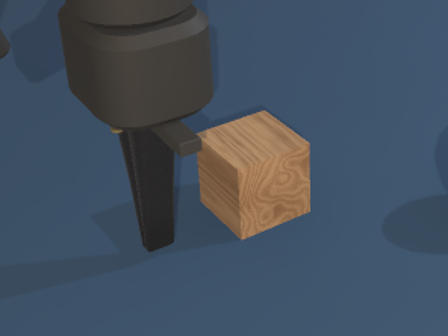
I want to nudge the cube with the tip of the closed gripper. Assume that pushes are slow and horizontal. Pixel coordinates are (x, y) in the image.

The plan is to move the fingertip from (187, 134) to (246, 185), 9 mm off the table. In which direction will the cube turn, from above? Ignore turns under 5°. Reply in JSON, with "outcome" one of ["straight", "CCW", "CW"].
{"outcome": "straight"}
